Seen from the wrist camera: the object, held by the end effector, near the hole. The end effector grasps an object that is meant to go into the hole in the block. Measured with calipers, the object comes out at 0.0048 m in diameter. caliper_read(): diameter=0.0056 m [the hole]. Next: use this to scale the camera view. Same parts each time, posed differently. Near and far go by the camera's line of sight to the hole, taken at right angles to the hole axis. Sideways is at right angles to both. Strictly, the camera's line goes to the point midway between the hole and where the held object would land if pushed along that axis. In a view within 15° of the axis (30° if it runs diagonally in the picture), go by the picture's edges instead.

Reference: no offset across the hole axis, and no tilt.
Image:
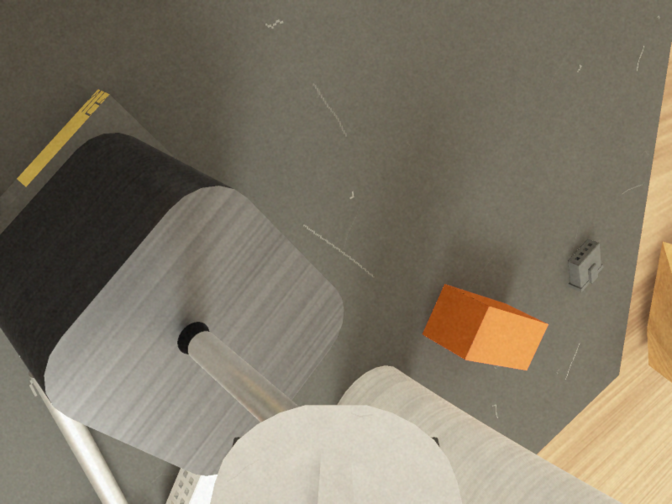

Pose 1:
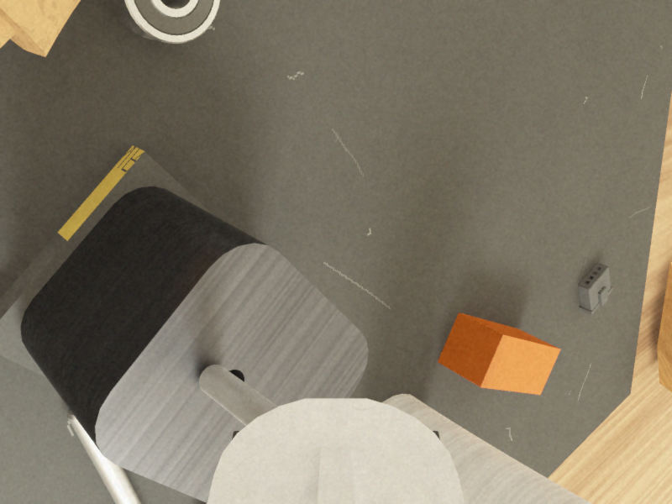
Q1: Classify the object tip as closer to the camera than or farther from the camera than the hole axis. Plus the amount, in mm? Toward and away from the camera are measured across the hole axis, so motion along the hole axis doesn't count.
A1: 4.7 mm closer

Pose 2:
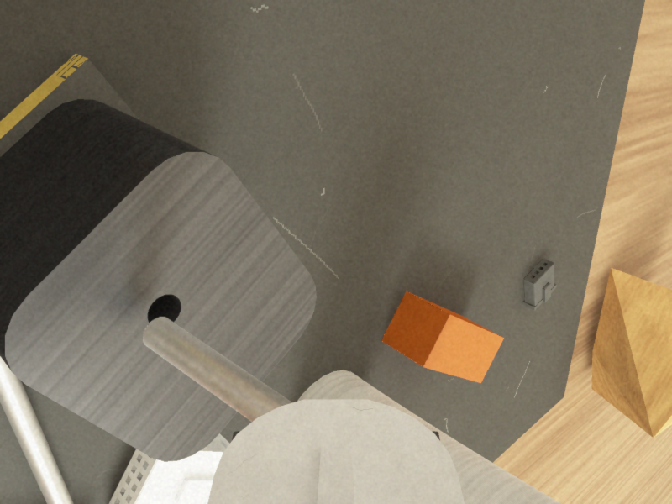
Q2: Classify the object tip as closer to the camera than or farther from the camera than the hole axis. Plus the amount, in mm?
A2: 2.6 mm closer

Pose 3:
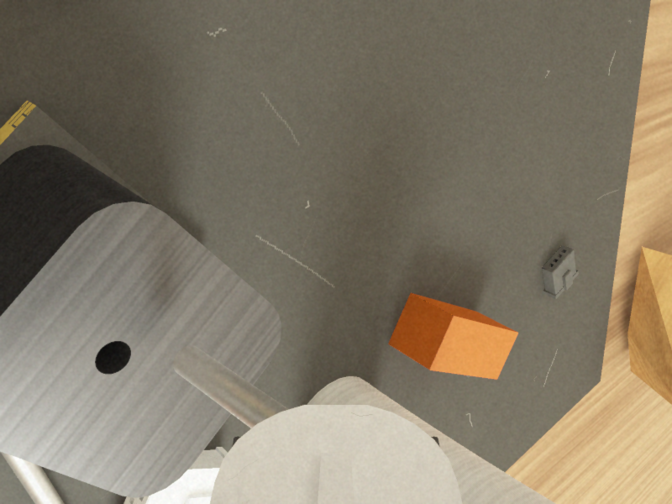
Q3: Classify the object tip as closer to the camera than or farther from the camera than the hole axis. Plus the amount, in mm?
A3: 4.2 mm farther

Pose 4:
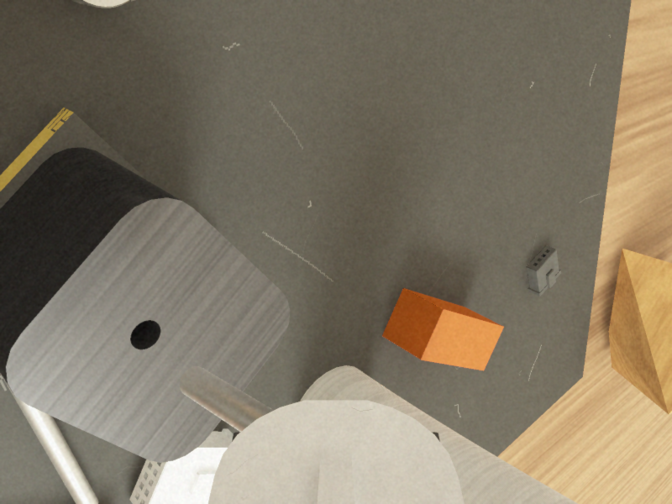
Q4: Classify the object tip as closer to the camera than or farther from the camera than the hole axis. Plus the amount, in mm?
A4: 0.2 mm closer

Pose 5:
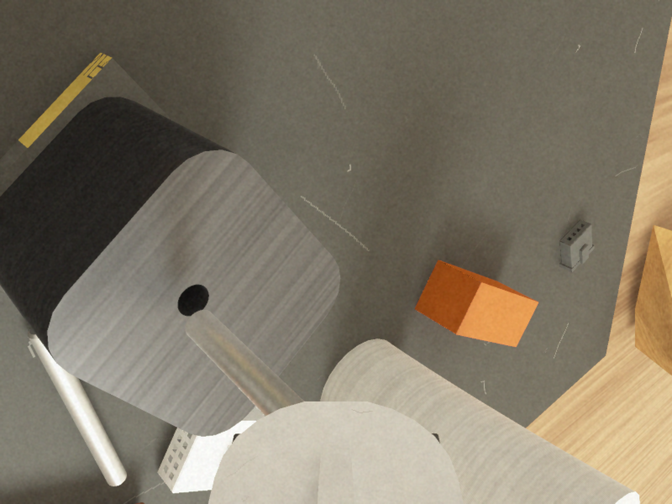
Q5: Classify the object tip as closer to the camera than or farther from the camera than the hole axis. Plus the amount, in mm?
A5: 1.4 mm closer

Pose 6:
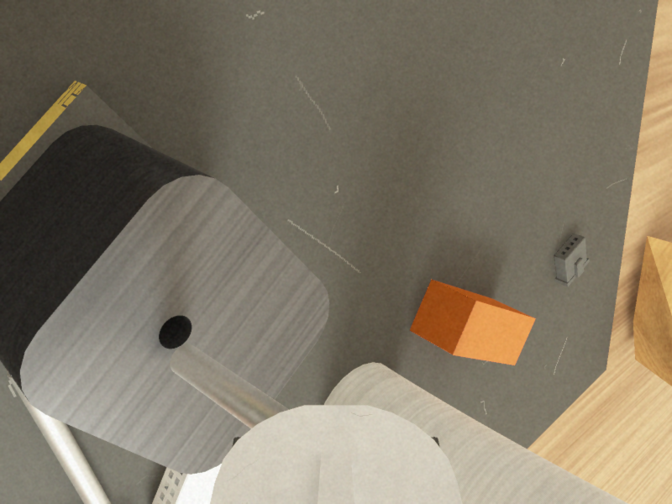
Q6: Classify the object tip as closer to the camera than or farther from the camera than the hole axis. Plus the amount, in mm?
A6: 2.2 mm farther

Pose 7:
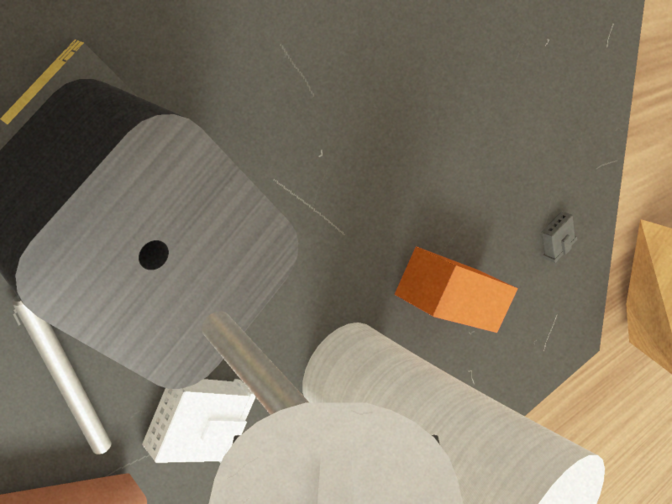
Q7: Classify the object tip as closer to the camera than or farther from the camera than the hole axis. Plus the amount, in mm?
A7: 2.8 mm farther
